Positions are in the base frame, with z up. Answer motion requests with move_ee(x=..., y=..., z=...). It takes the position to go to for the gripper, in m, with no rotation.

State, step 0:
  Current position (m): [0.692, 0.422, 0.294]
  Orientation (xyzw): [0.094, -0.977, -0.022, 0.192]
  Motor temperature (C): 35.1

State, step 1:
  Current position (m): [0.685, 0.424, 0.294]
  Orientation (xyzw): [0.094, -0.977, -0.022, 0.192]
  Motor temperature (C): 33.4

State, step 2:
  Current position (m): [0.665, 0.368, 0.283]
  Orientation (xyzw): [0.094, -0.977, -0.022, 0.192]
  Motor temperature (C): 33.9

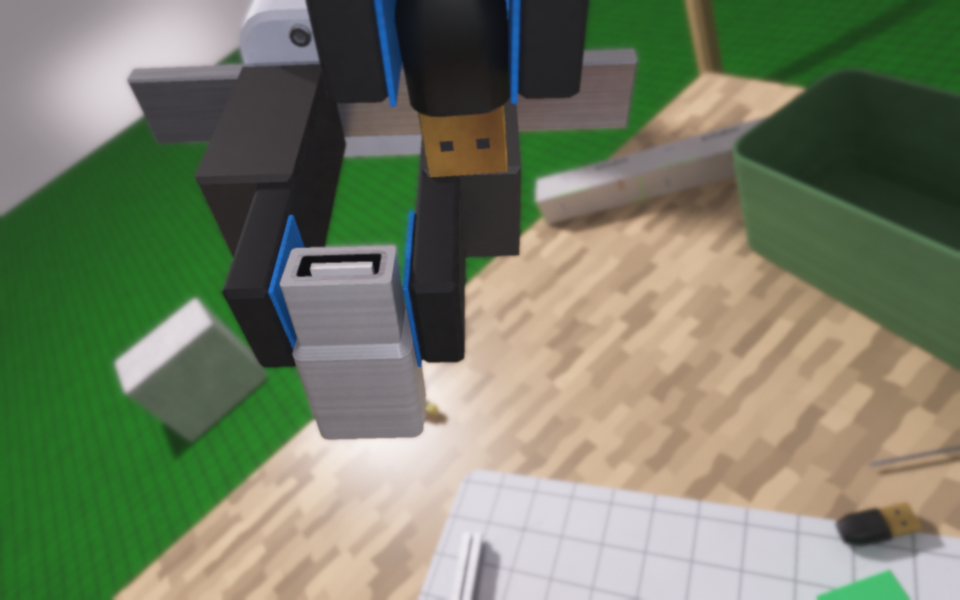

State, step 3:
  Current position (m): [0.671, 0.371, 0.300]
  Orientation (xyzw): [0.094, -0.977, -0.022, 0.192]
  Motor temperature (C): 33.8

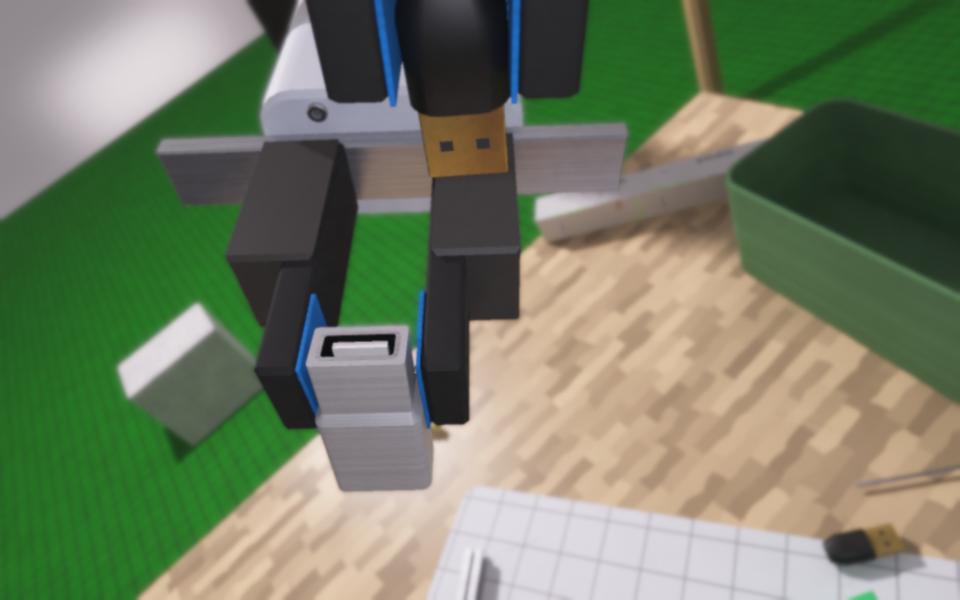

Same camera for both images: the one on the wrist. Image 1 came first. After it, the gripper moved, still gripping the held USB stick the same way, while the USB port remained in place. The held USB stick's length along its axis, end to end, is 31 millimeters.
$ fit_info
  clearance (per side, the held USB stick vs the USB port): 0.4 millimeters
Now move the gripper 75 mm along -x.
move_ee(x=0.596, y=0.371, z=0.300)
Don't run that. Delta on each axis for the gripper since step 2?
[0.006, 0.003, 0.017]
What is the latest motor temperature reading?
33.8 C
